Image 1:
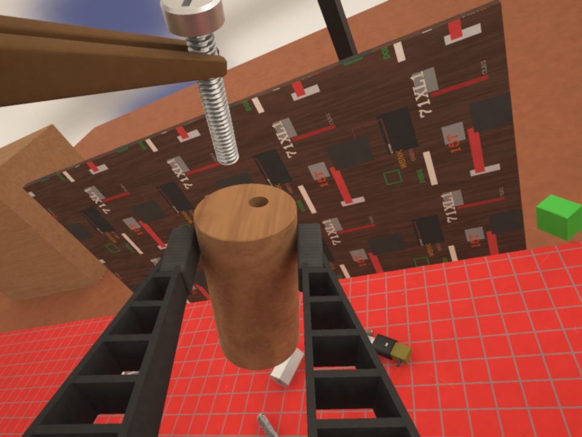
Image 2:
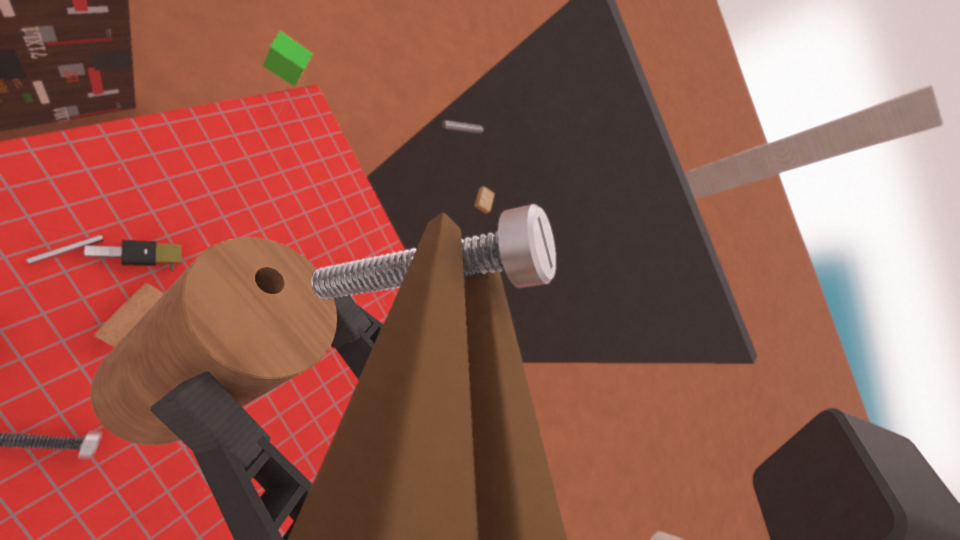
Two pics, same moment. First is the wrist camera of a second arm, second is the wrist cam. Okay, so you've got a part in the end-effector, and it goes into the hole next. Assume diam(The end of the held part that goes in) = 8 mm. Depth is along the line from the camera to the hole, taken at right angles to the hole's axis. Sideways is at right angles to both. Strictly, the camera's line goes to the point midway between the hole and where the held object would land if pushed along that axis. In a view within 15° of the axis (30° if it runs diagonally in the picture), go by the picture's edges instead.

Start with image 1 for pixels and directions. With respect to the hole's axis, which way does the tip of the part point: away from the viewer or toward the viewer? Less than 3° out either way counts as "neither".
away
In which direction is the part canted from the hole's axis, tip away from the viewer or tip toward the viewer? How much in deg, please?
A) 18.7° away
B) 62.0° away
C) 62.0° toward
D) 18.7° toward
A
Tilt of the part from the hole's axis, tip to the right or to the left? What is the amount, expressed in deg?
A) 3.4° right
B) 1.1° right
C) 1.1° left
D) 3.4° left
A
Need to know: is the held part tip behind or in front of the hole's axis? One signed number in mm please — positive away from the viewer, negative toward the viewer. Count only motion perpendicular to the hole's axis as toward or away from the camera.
-8
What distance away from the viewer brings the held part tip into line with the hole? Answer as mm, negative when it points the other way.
8
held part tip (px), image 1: x=228, y=158
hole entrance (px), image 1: x=258, y=201
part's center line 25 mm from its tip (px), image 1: x=214, y=101
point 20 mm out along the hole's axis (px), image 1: x=254, y=158
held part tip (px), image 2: x=322, y=283
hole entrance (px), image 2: x=270, y=280
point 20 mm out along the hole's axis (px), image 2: x=307, y=248
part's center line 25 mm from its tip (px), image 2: x=407, y=268
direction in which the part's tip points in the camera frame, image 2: [-0.90, 0.15, 0.41]
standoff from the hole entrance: 25 mm
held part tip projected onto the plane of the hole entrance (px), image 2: x=271, y=321
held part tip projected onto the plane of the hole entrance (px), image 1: x=235, y=214
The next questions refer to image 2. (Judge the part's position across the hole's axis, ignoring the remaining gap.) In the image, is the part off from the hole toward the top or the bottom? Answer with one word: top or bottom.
bottom
